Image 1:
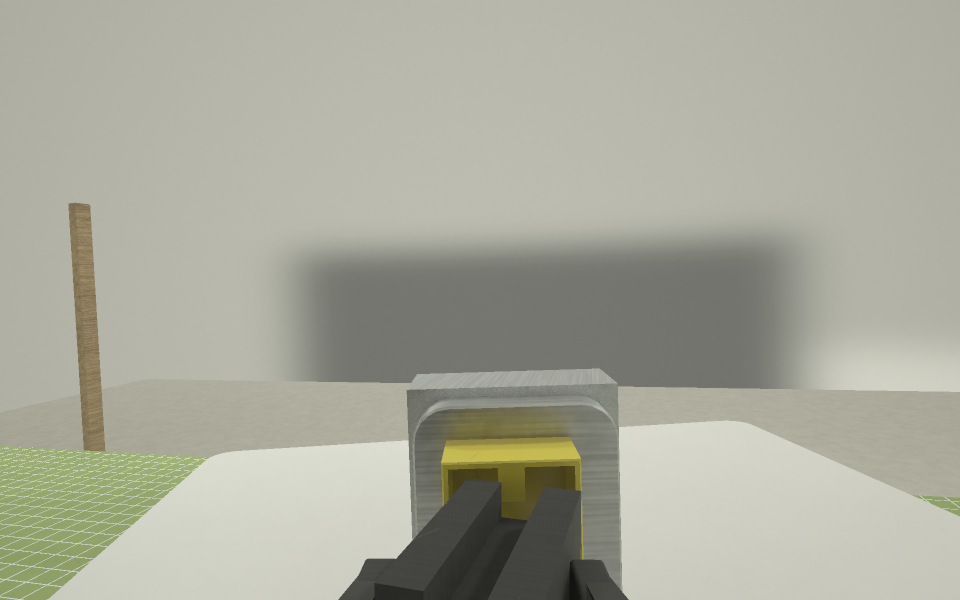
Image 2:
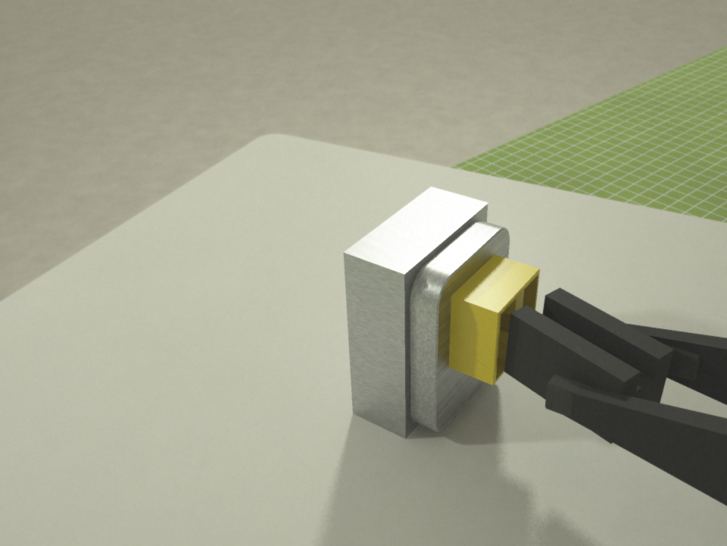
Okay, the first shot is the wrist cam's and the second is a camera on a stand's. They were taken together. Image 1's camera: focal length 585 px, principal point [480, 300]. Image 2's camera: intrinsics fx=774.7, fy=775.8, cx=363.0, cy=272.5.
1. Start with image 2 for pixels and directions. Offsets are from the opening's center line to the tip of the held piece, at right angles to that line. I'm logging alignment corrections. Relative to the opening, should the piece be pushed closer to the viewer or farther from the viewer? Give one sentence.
It should be pushed closer to the viewer.
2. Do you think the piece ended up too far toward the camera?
No
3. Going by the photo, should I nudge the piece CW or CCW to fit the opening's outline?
Nudge it 2° CCW.
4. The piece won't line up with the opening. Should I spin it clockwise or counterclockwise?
Spin it 2° counterclockwise.
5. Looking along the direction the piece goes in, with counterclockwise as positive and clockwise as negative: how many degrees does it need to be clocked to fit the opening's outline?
2°
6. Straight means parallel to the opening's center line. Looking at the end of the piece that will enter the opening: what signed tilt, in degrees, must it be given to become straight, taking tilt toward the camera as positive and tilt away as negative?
13°
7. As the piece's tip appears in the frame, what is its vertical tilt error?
Tip tilted up
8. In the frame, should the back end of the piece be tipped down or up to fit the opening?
up
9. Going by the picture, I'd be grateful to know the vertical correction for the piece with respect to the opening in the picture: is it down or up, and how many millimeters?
Down, 0.9 mm
